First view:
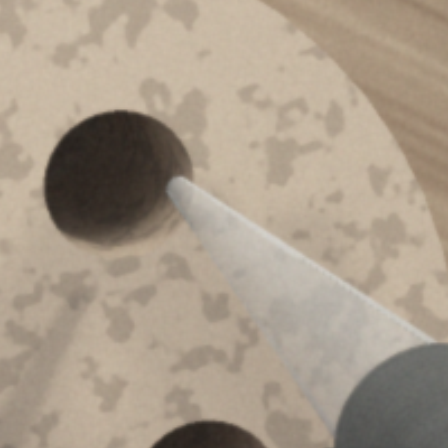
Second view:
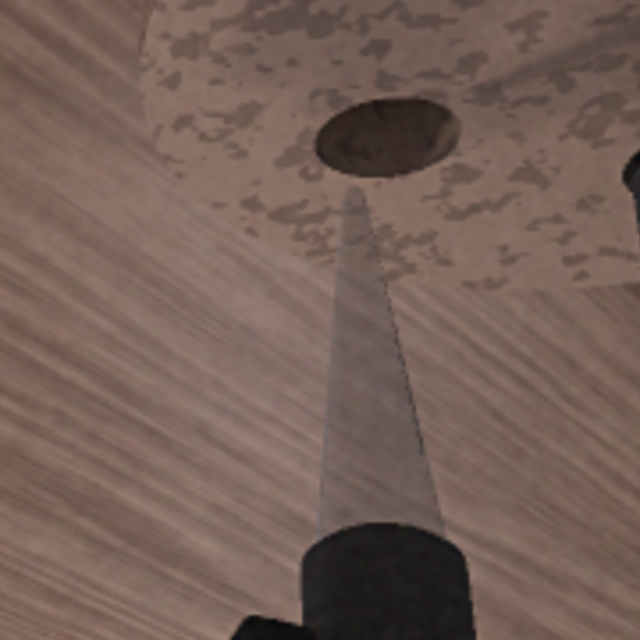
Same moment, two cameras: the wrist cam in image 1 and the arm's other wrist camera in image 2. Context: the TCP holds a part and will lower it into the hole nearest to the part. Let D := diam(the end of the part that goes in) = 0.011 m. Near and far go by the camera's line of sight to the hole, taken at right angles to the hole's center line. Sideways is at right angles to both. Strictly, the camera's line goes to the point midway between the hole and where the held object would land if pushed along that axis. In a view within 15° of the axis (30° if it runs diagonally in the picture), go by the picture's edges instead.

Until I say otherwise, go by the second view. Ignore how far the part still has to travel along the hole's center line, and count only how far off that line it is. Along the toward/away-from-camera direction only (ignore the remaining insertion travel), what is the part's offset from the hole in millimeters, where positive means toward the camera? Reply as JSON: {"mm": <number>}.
{"mm": 1.5}

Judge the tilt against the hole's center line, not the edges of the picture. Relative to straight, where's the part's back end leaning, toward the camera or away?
It's leaning toward the camera.

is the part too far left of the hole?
yes

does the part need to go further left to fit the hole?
no
